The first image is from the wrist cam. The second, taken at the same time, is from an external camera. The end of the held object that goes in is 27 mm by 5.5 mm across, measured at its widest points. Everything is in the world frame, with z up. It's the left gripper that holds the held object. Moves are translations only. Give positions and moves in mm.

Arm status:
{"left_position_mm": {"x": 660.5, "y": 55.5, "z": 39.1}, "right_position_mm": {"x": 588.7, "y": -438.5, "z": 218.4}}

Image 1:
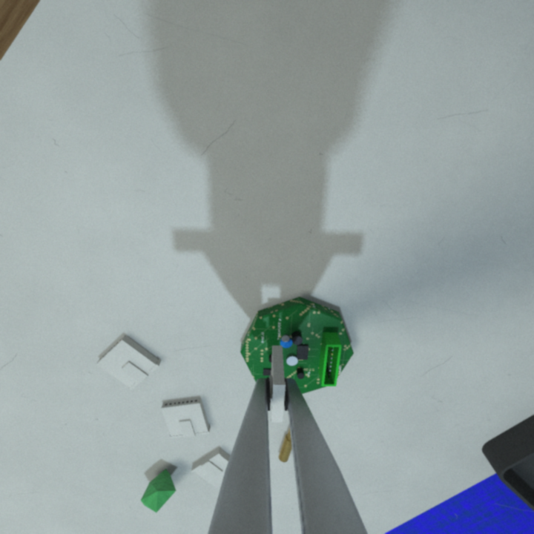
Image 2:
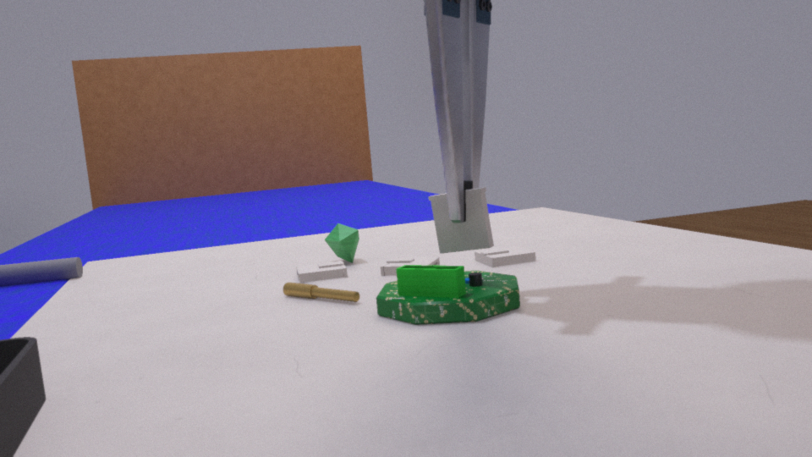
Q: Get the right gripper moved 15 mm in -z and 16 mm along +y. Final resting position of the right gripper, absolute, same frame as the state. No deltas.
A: {"x": 588.7, "y": -422.5, "z": 203.4}
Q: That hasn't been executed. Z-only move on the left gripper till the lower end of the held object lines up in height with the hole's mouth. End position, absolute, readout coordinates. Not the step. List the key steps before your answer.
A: Now at {"x": 660.5, "y": 55.5, "z": 39.1}
Move by {"x": 0.0, "y": 0.0, "z": -1.9}
x: 660.5 + 0.0 = 660.5
y: 55.5 + 0.0 = 55.5
z: 39.1 - 1.9 = 37.2
Answer: {"x": 660.5, "y": 55.5, "z": 37.2}
